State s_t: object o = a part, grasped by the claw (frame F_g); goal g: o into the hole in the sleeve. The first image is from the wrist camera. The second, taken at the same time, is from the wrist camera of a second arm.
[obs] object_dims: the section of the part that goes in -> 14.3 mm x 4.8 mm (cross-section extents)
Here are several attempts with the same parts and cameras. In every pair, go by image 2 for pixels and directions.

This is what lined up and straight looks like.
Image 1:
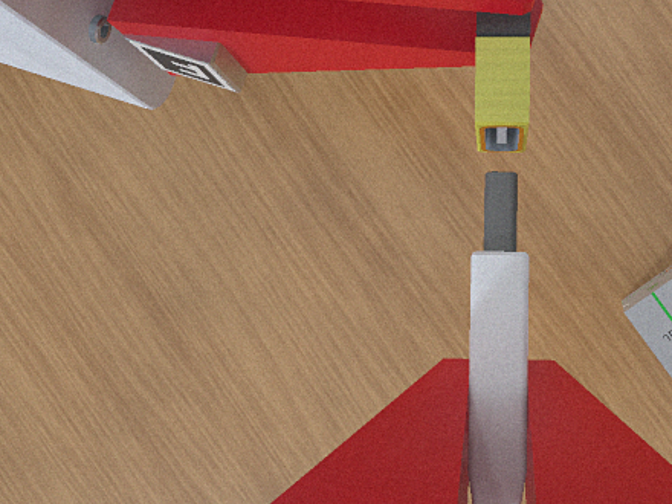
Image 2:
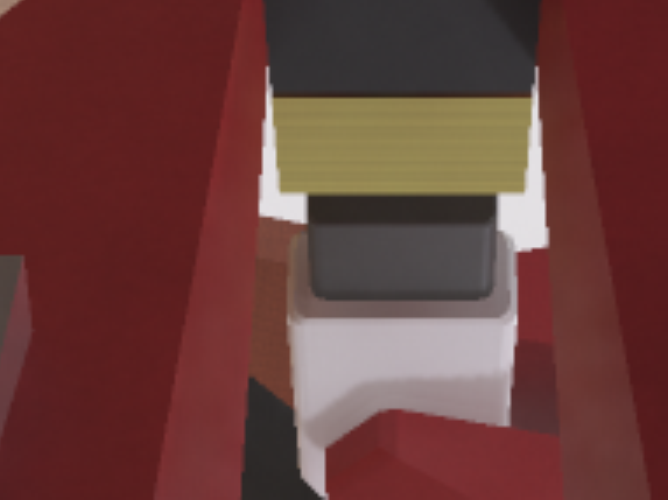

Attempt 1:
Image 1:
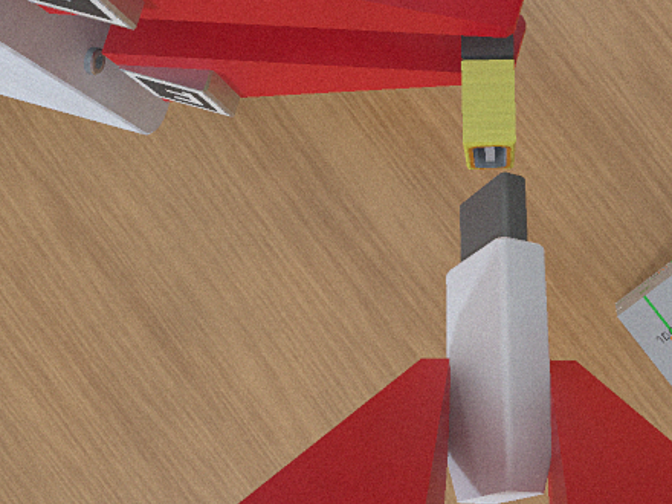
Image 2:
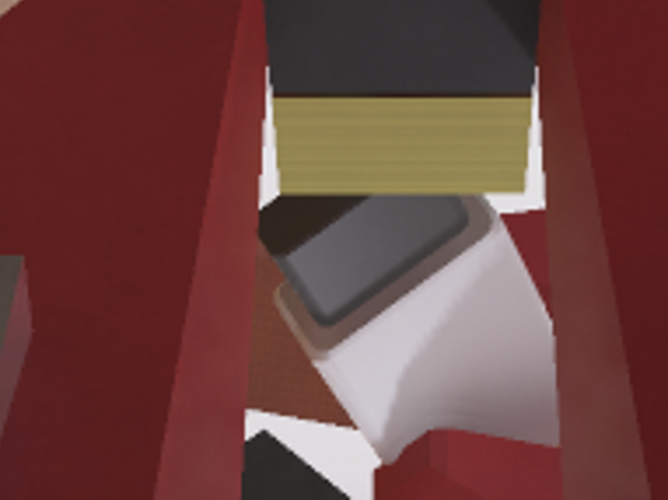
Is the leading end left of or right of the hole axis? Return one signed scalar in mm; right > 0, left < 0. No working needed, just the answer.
-4.5
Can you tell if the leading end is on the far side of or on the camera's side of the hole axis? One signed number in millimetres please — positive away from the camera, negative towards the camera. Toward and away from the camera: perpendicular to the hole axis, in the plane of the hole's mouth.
0.2
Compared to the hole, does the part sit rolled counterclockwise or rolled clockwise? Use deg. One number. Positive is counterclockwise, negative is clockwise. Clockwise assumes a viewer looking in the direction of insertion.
-32
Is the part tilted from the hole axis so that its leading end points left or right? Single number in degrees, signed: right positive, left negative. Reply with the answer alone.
-16
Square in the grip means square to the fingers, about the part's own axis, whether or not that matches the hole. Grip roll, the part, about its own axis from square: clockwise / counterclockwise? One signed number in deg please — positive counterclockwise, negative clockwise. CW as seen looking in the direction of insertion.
-31

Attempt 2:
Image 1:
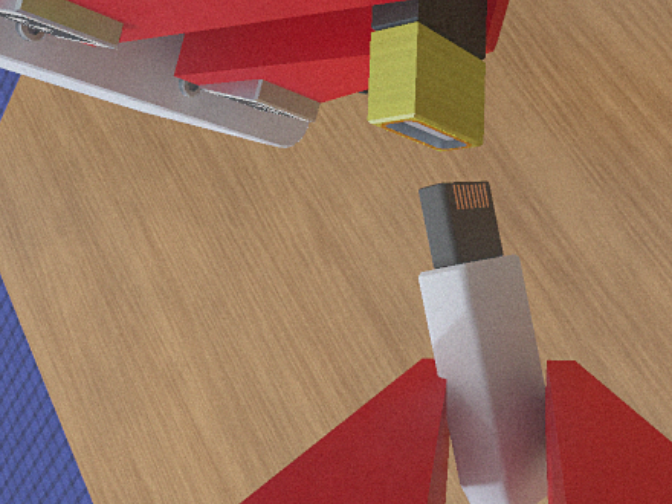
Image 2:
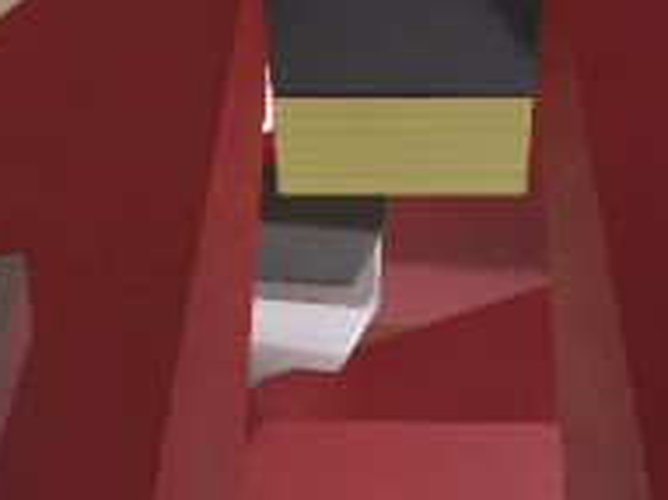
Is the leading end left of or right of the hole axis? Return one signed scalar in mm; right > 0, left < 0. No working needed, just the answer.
-7.9
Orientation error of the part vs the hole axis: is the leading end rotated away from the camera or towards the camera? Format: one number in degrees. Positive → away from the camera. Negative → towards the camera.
-8
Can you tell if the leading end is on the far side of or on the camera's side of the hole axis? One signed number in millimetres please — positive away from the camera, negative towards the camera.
0.0
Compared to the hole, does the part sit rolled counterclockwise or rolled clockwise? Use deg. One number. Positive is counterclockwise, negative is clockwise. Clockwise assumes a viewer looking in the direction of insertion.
0
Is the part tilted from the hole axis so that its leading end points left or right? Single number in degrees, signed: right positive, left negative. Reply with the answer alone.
12
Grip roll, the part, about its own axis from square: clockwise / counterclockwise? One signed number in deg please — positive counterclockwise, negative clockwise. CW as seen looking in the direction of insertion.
29
